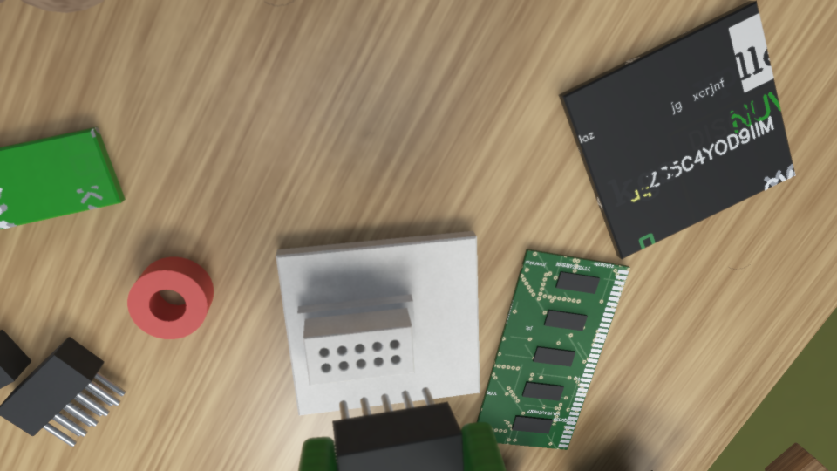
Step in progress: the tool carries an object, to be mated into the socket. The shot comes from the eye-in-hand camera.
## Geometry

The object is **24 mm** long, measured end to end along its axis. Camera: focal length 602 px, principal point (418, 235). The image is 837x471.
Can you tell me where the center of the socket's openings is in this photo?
(360, 356)
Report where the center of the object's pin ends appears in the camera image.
(385, 406)
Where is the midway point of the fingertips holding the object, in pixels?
(399, 451)
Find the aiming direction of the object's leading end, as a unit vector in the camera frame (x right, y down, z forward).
[-0.20, -0.26, 0.95]
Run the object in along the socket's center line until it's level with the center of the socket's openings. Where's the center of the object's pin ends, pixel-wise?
(377, 348)
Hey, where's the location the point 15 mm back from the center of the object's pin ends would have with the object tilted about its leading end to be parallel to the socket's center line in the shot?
(391, 446)
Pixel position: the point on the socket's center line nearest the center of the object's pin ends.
(365, 416)
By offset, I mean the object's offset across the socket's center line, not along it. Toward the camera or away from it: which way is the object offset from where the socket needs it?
Toward
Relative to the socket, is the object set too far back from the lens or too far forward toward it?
Too far forward toward the lens, 2.0 mm.
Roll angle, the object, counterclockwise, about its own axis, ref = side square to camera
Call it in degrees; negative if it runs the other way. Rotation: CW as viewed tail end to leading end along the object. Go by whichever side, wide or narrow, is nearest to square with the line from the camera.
-9
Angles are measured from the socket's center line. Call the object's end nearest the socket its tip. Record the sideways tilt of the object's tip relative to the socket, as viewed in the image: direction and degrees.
Left, 4°
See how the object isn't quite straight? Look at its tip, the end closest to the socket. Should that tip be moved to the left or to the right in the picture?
Right
